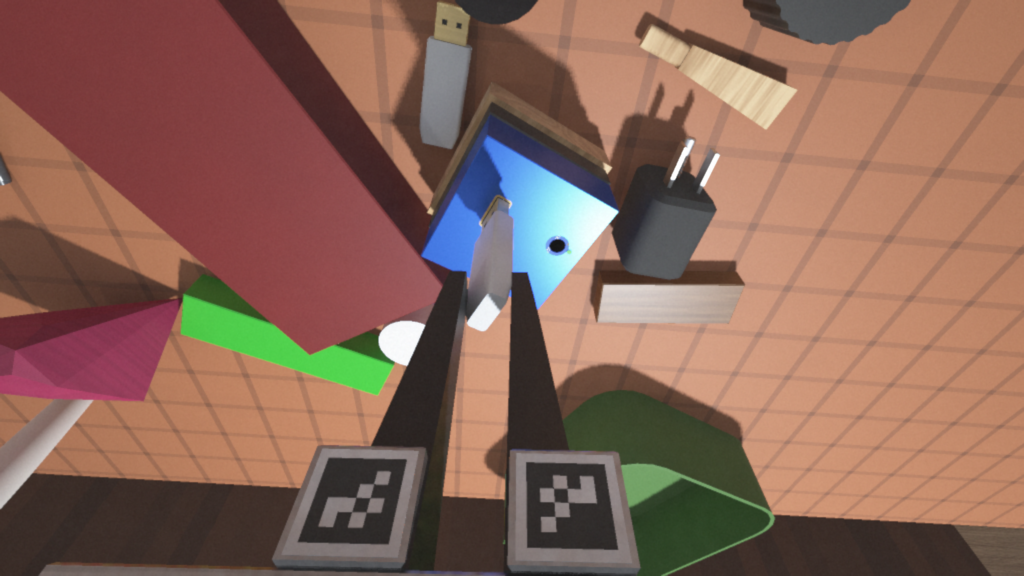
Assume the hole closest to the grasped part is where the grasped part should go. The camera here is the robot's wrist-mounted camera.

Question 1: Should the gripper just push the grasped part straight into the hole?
Yes. It's lined up and straight, so slide it straight in.
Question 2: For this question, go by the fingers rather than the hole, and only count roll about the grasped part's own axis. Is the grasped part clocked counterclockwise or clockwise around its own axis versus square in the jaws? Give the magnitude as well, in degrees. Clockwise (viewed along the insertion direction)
29° clockwise
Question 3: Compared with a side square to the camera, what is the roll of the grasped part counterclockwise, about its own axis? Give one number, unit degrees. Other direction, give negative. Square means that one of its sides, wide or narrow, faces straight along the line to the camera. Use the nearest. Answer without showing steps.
-24
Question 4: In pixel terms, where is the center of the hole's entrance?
[495, 213]
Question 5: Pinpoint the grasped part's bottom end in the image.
[495, 213]
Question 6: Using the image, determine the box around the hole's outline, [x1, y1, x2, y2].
[480, 196, 510, 230]
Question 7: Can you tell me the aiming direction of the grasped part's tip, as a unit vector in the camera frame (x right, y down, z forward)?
[0.02, -0.63, 0.78]
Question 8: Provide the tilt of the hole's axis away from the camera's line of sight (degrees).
29
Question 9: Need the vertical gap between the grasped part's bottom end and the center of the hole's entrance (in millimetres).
0.2
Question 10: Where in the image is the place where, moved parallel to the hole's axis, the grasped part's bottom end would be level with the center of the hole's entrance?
[495, 213]
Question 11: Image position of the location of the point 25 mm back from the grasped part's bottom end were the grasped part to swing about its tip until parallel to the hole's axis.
[492, 253]
